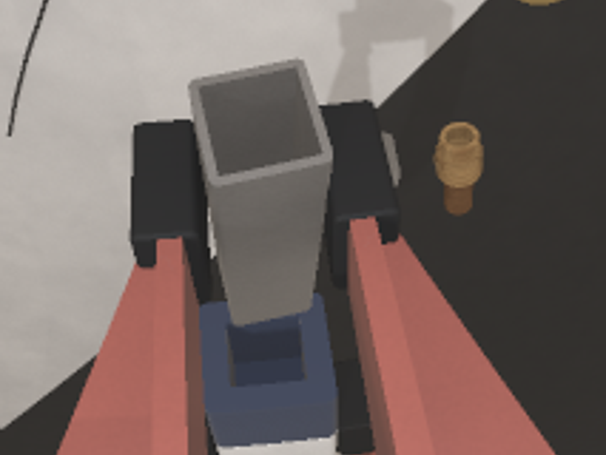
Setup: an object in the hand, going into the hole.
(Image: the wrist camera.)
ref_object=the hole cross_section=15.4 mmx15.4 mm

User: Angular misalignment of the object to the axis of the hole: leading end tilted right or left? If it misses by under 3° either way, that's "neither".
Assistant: neither

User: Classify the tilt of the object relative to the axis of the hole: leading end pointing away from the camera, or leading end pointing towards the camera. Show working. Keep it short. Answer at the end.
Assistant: If it were straight, the object would be seen about 31° from end-on
It's seen about 17° from end-on
Its rear end leans 31 - 17 = 14° towards the camera, so its leading end points away from the camera
Final answer: Away

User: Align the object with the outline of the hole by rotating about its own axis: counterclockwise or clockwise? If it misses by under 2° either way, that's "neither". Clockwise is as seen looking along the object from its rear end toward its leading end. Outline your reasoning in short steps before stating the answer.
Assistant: Across its leading end, its midline runs from (224, 290) to (302, 273)
Matched to the hole, that would run from (224, 285) to (303, 278)
So it's rolled about 8° counterclockwise
Final answer: Clockwise

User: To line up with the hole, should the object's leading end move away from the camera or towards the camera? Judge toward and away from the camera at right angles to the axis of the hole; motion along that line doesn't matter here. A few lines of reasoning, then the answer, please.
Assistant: Leading end at (263, 282), hole at (265, 351)
Gap along the axis ≈ 20.9 mm
Pushed straight in, it lands at (270, 332)
Its miss has a component of 18.2 px away from the camera
Scale that way ≈ 4.12 px/mm
Offset = 18.2 / 4.12 = 4.4 mm
Final answer: Towards

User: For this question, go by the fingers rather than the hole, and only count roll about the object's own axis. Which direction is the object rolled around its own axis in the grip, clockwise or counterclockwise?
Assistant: Counterclockwise
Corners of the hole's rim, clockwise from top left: (225, 323), (298, 316), (307, 379), (230, 387)
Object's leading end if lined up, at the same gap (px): (258, 302)
